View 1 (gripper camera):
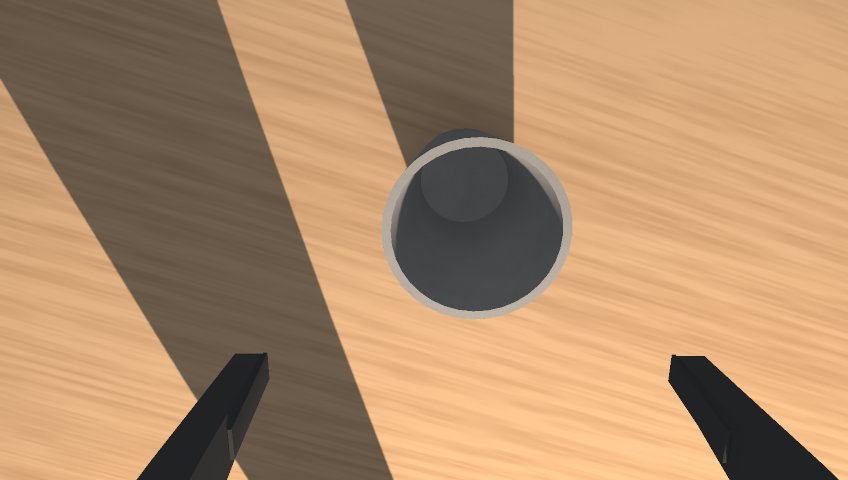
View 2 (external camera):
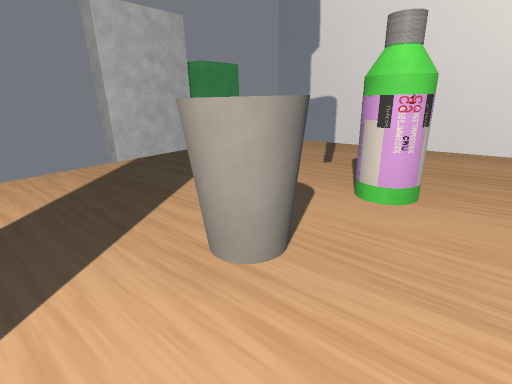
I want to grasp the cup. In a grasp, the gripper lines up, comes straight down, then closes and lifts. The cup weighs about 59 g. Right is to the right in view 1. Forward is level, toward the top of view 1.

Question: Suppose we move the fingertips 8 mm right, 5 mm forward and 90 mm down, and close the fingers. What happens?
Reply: The fingers miss it, and close on air.
